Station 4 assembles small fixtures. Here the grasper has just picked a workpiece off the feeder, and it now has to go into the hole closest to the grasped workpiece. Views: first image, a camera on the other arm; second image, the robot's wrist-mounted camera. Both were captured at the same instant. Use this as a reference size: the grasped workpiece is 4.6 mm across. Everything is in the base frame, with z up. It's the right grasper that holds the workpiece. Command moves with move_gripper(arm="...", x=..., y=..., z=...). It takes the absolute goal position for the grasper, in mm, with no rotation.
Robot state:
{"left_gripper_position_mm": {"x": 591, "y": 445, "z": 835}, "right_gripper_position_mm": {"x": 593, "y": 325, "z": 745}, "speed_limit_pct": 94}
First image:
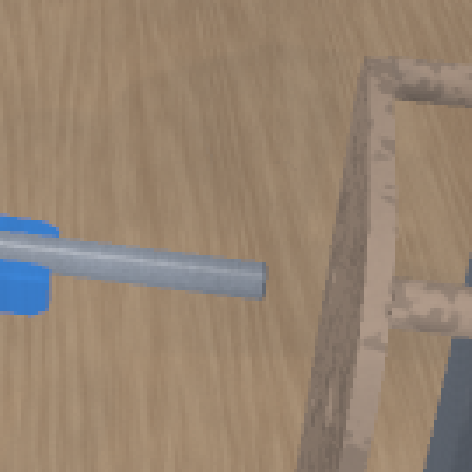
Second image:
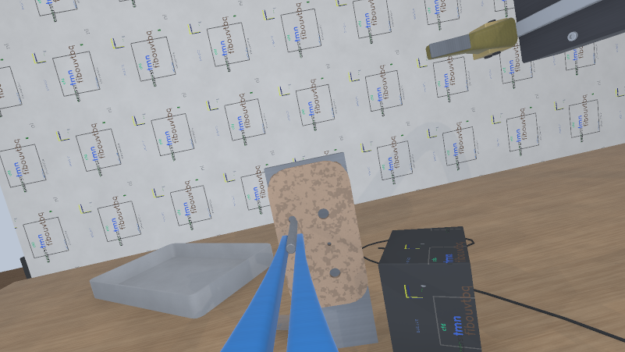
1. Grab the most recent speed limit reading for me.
94%

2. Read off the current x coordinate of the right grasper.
593 mm
